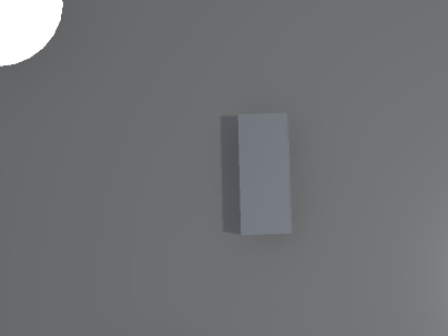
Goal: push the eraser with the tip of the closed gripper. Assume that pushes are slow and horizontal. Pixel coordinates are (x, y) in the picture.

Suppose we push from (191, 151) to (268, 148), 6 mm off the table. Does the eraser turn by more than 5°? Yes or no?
Yes
